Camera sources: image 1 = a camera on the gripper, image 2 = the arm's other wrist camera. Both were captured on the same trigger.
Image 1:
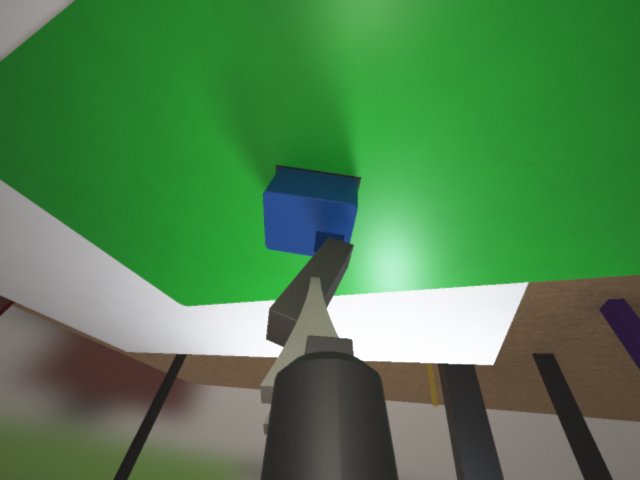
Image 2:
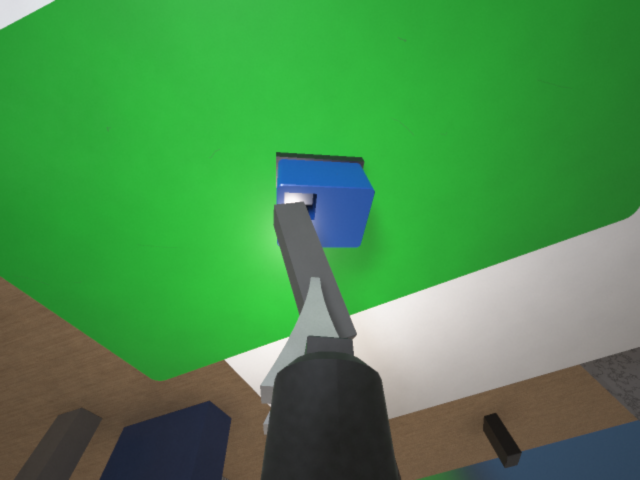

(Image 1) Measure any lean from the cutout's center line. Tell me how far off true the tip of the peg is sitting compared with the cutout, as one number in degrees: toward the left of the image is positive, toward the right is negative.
-14°

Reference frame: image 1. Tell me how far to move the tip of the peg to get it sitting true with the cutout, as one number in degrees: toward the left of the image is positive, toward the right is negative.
14°

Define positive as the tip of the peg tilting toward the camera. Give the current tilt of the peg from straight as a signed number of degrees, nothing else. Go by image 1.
-14

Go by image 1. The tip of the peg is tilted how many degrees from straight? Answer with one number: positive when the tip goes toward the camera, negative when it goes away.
-14°

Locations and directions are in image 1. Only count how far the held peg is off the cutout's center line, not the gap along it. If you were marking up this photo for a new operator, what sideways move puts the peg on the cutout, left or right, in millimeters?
Left, 10 mm

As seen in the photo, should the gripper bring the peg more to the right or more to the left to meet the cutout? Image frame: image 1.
It should bring it more to the left.

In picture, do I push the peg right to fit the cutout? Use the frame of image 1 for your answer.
No
